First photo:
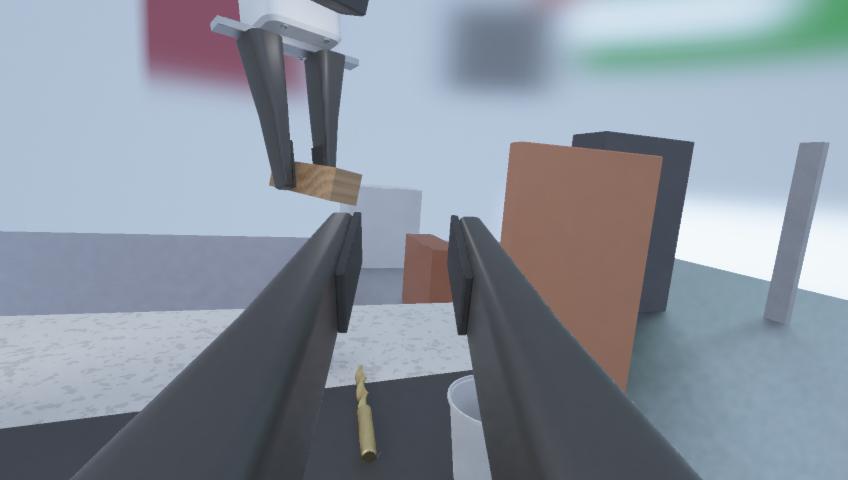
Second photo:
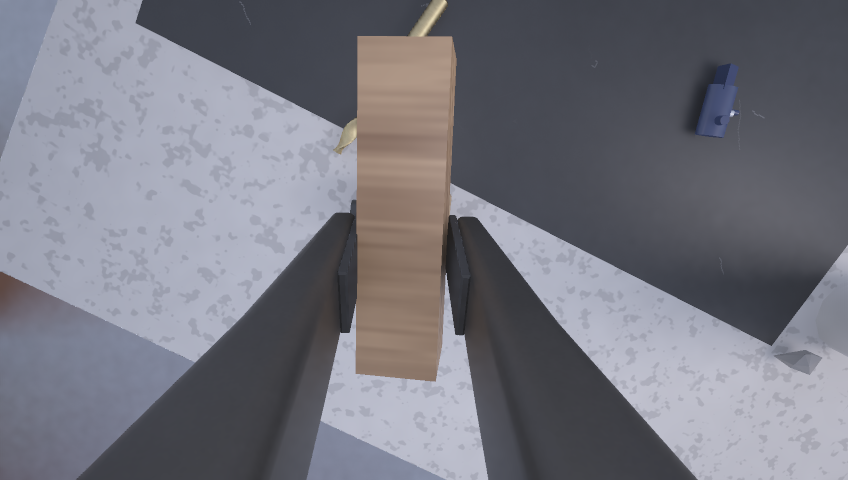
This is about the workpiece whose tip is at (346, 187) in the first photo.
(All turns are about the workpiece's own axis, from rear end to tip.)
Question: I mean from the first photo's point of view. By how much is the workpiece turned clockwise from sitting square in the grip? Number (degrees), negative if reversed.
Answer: 9

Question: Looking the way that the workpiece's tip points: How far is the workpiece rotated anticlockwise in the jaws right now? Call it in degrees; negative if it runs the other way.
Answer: 9
